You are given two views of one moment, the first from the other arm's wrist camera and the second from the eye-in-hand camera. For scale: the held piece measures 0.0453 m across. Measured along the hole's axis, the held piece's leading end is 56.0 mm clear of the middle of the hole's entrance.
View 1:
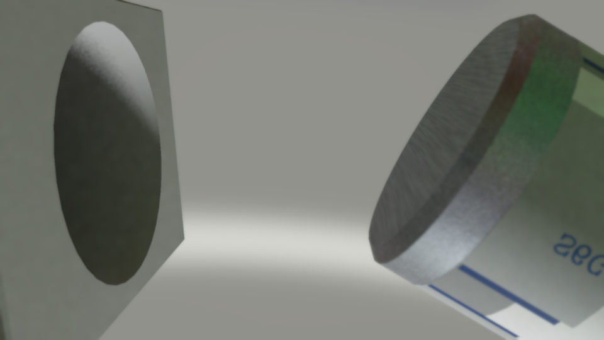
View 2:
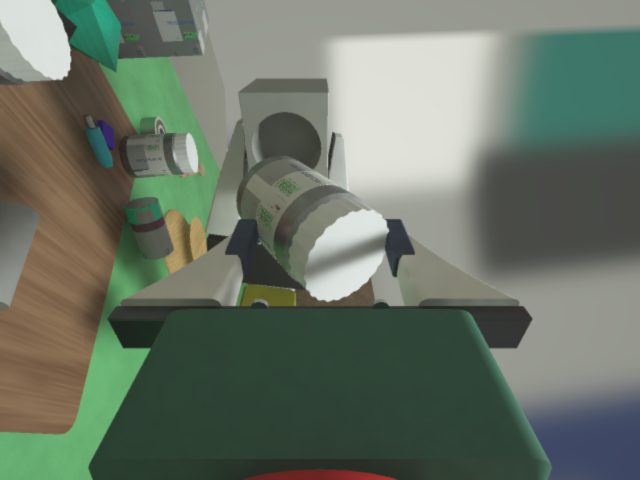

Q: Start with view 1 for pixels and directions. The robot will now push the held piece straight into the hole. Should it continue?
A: Not yet. Tilt the held piece's back end 33° toward the top of the picture and 4° nearer to the camera, pivoting on its leading end. Move the held piece 1.1 mm toward the bottom of the picture and 8.8 mm further from the camera. Then push it straight in.

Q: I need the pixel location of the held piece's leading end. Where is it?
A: [435, 134]

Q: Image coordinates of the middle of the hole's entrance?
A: [119, 154]

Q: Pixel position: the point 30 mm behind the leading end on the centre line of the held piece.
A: [594, 228]

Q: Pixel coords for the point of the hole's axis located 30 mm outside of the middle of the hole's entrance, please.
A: [281, 147]

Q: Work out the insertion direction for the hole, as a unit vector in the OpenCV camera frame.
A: [-1.00, 0.04, 0.08]

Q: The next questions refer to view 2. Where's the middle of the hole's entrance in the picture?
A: [286, 148]

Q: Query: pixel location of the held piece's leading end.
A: [274, 195]

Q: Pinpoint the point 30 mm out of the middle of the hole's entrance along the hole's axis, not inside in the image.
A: [282, 163]

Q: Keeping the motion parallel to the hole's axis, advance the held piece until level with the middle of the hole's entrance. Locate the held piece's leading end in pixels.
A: [284, 160]

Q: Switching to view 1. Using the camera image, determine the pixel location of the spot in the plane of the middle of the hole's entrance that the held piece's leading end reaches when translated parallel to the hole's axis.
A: [98, 148]

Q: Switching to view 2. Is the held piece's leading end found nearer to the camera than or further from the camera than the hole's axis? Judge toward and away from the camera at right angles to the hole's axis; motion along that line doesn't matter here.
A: further

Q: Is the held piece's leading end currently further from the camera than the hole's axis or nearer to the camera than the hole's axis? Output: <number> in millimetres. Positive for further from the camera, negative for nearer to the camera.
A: +8.8
